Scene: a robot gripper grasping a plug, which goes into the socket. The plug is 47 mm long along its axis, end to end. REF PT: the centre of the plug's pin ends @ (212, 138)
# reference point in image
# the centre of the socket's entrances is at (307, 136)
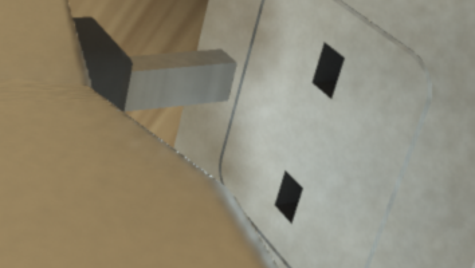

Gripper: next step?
Move the plug 1.3 mm toward the bottom of the picture and 8.0 mm toward the viewer. Then guide it straight in.
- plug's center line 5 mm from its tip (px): (183, 142)
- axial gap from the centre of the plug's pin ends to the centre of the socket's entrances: 10.6 mm
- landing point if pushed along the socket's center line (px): (272, 131)
